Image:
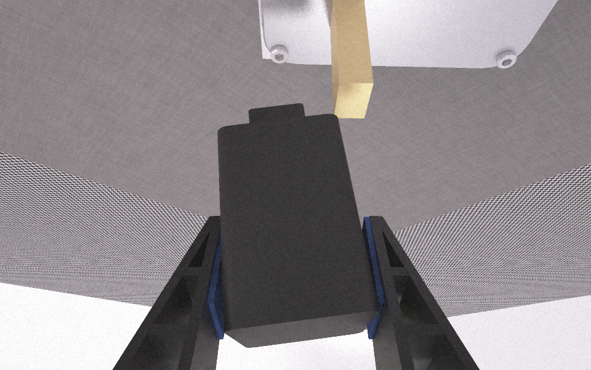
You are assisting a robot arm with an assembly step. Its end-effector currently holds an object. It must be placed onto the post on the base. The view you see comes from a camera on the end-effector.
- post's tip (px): (352,101)
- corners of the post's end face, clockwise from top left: (339,82), (373,83), (364,118), (333,117)
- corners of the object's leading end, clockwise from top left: (247,108), (303,101), (304,144), (257,149)
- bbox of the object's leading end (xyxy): [247, 101, 304, 149]
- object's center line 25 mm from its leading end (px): (288,207)
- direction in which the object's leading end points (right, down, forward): [-0.12, -0.88, 0.47]
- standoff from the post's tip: 2.9 mm
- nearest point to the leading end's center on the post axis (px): (353,109)
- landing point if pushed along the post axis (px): (278,119)

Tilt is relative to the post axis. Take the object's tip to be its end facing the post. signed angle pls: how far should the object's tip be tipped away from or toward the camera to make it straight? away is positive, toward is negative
+2°

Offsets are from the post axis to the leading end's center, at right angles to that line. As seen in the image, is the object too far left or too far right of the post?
Too far left

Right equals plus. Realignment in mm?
20.6 mm

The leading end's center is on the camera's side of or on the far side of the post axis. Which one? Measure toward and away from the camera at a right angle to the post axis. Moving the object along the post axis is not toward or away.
far side

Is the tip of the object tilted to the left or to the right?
The tip is tilted to the left.

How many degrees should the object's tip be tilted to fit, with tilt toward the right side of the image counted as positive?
8°

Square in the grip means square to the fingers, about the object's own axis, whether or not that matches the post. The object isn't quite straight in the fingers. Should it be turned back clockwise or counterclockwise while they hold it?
It should be turned back clockwise, 2 degrees.

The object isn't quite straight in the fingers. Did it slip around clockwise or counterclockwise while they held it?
It slipped around counterclockwise, 2 degrees.

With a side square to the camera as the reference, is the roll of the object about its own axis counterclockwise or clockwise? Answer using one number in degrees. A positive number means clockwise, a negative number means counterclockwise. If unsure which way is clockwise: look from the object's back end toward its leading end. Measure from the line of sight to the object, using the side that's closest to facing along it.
0
